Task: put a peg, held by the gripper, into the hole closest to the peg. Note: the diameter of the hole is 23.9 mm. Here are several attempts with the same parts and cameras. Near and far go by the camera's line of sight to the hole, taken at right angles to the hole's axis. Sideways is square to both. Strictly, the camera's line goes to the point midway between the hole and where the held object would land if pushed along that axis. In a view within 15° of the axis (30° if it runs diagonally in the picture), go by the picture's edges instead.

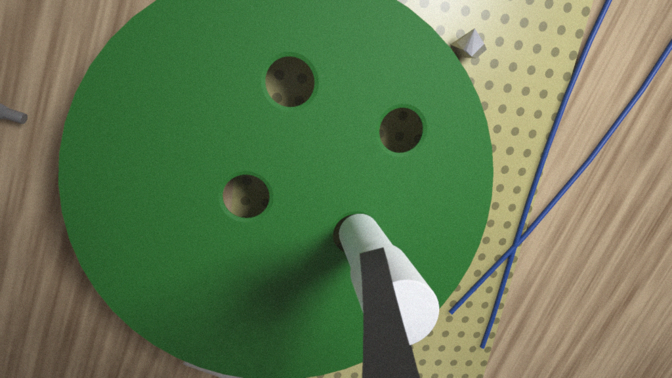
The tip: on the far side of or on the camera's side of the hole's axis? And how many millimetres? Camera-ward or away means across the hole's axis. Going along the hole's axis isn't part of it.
Camera's side, 0.4 mm
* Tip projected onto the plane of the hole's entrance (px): (358, 232)
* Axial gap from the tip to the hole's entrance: 1.6 mm

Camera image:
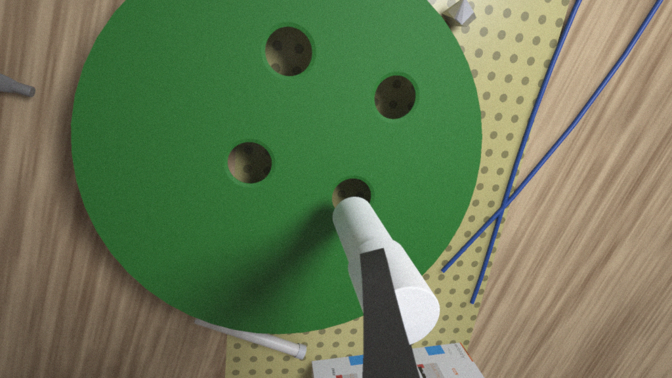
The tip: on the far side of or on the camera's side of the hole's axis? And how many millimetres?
Far side, 0.2 mm
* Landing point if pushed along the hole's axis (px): (345, 201)
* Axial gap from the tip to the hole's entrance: 20.9 mm

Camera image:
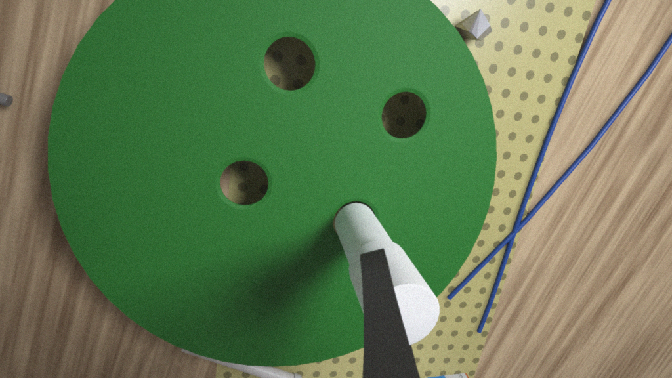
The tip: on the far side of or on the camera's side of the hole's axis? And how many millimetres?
0.0 mm
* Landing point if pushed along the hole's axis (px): (354, 222)
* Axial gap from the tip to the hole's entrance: 0.1 mm

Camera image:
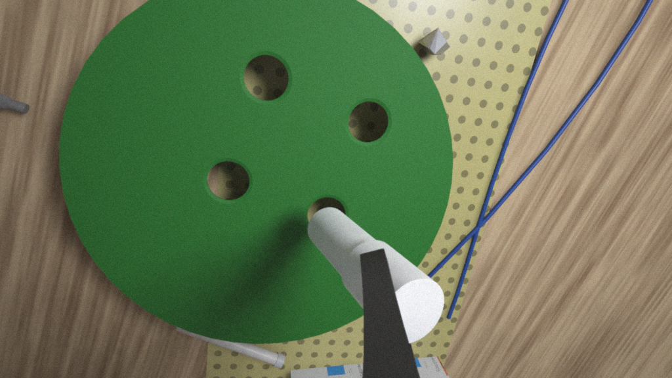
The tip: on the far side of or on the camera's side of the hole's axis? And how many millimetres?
Camera's side, 7.2 mm
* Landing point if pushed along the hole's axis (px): (320, 206)
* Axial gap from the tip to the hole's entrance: 30.5 mm

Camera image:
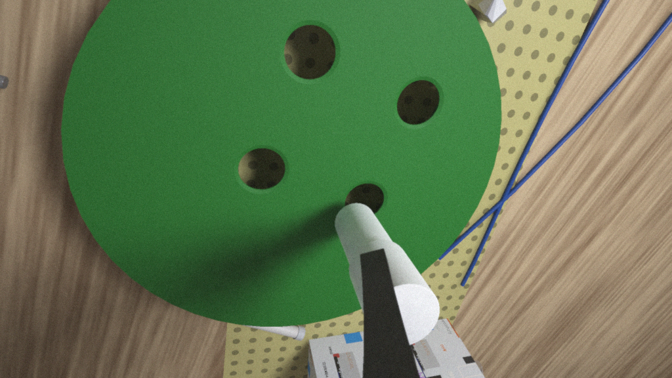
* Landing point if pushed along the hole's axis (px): (348, 209)
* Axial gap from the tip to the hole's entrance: 13.5 mm
